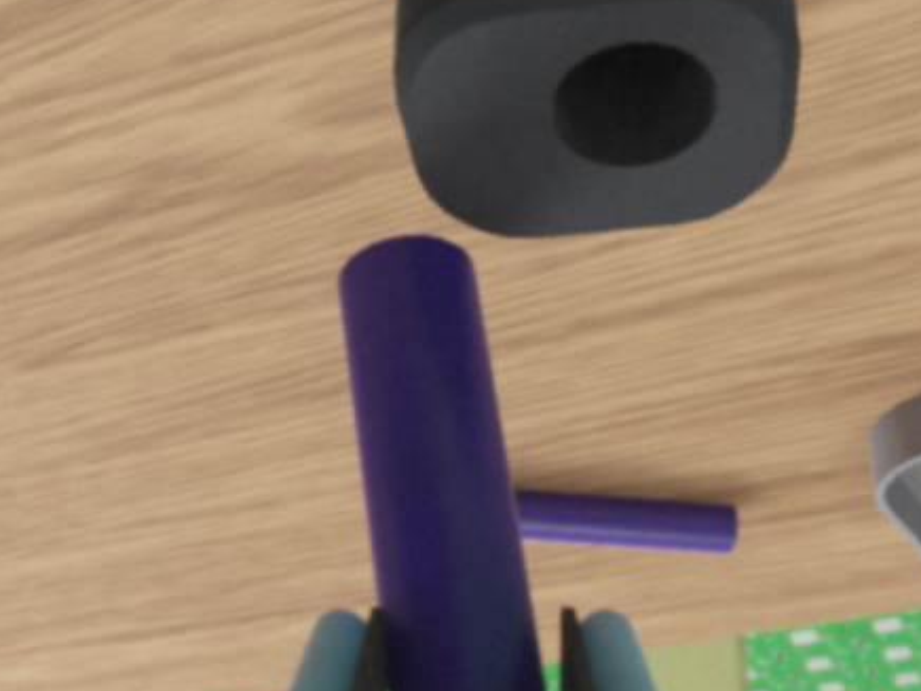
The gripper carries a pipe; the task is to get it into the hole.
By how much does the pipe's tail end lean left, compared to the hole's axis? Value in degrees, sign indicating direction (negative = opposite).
-8
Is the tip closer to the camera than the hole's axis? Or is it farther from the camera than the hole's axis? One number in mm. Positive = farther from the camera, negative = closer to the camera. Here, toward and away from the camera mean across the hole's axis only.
24
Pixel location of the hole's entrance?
(634, 108)
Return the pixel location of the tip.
(406, 280)
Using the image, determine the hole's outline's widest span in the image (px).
168
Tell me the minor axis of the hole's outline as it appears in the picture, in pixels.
123
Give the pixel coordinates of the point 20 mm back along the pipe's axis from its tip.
(428, 428)
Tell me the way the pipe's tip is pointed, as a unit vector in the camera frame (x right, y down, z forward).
[-0.14, -0.93, 0.35]
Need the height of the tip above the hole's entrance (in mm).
3
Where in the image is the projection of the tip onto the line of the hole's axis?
(635, 129)
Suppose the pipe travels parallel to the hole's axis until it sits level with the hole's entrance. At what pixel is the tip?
(407, 261)
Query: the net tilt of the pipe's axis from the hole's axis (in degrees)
8
